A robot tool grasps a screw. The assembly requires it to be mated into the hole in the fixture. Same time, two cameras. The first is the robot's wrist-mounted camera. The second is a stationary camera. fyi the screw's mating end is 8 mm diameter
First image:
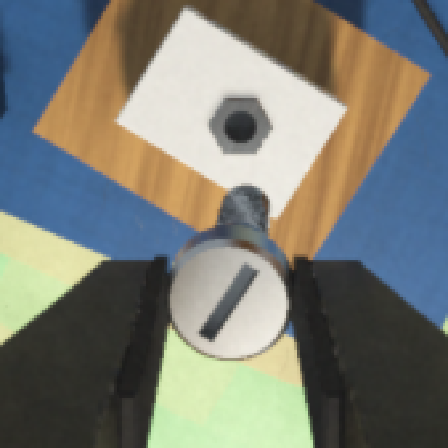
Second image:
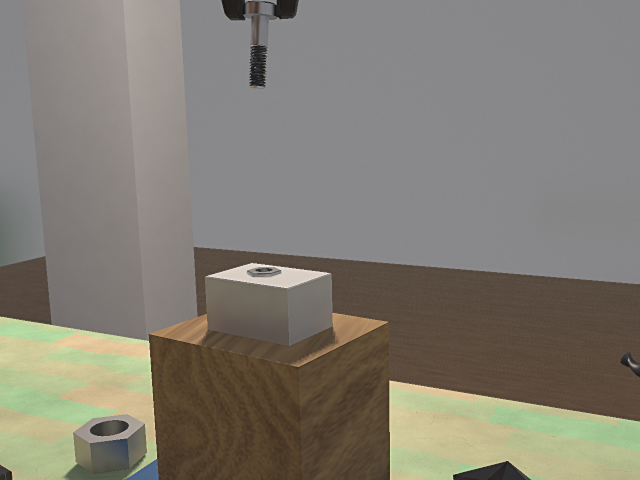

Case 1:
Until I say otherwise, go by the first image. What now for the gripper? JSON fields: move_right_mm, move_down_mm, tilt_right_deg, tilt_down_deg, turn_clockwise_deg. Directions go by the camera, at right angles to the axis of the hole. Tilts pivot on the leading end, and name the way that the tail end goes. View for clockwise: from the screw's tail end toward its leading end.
{"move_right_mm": 0.0, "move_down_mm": -1.1, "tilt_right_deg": 4, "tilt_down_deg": -4, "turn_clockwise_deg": 0}
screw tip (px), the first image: (246, 207)
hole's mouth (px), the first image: (240, 127)
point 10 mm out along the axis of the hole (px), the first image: (241, 133)
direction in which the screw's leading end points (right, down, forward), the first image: [0.07, -0.18, 0.98]
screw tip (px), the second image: (257, 87)
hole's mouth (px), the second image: (264, 270)
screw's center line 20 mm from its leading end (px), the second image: (259, 41)
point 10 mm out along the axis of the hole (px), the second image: (263, 248)
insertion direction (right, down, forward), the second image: [0.03, 0.98, 0.18]
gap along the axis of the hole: 82.7 mm
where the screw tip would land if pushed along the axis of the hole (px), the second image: (264, 269)
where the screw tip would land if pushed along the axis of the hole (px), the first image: (240, 131)
